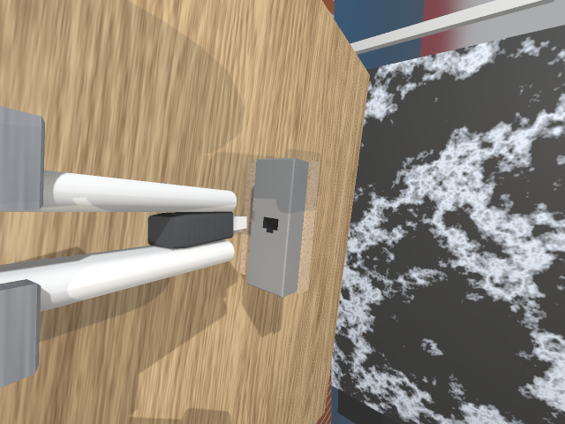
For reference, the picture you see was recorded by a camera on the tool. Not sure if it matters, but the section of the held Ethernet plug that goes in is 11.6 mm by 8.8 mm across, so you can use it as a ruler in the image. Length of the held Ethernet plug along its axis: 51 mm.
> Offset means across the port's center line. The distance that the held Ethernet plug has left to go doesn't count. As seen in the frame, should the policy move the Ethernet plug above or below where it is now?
Below
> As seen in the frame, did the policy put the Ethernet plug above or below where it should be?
Above
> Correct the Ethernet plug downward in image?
Yes
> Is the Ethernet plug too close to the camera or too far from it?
Too far
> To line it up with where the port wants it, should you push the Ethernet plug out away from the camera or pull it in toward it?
Pull in
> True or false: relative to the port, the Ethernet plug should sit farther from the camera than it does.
False
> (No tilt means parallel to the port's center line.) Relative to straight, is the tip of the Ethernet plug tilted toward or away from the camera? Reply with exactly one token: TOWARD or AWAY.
AWAY
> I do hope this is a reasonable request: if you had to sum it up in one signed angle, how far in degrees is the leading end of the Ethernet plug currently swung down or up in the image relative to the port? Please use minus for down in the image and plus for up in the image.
+3°
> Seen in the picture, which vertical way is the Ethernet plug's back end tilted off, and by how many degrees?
Down, 3°
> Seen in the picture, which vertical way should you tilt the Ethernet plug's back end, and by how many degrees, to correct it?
Up, 3°
